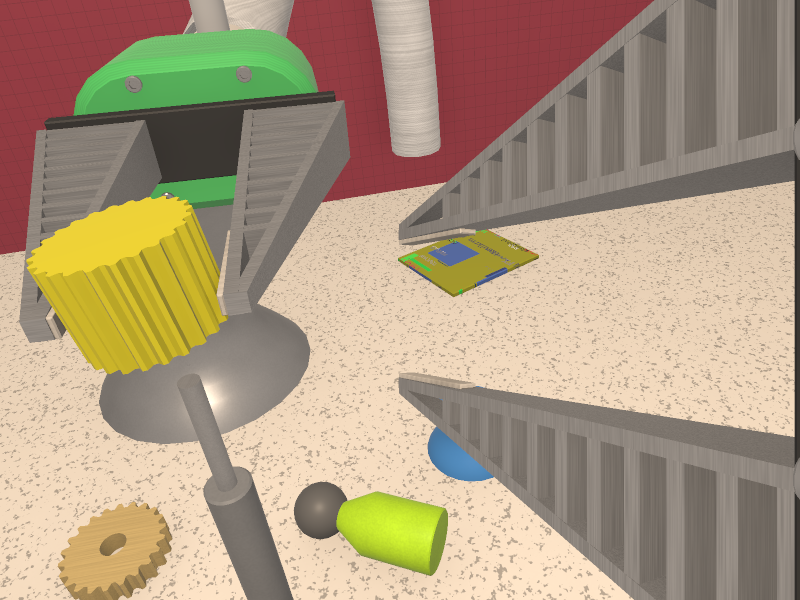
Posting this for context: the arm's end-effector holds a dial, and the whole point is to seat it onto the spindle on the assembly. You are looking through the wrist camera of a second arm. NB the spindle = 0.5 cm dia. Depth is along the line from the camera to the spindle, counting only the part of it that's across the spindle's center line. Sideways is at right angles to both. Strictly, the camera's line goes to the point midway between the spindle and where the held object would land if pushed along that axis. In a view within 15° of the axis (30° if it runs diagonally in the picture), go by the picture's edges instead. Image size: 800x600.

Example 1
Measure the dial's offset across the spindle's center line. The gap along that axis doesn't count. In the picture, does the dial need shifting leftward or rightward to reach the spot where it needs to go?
It needs shifting rightward.
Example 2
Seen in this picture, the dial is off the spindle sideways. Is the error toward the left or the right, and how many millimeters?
Toward the left, 1.2 mm
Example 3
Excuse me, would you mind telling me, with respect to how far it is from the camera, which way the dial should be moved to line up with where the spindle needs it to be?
Farther from the camera
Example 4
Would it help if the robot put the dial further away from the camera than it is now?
Yes
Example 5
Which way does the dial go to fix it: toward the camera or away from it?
Away from the camera, 3.2 mm.
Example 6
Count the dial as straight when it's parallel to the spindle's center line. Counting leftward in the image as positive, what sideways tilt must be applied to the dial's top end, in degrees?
-5.6°
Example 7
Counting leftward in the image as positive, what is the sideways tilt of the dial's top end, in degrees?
5.6°
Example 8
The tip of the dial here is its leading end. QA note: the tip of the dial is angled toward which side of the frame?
Right
